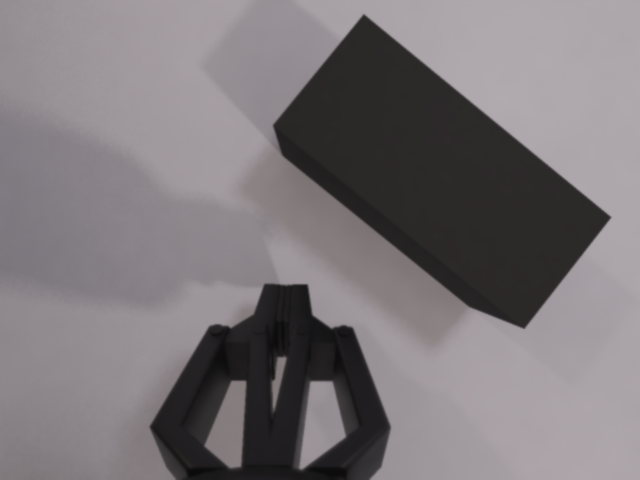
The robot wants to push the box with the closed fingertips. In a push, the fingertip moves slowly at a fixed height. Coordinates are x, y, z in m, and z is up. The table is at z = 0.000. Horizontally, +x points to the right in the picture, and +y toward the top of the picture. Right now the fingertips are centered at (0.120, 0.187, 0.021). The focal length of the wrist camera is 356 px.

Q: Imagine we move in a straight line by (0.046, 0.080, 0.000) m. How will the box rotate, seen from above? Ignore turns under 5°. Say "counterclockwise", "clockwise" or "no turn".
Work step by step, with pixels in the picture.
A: The push goes from (286, 302) to (390, 124).
In the picture, it goes mostly up.
The center of mass is at (424, 182).
The push's line passes left of the center of mass.
Pushing up, left of the center of mass, turns it clockwise.
Answer: clockwise
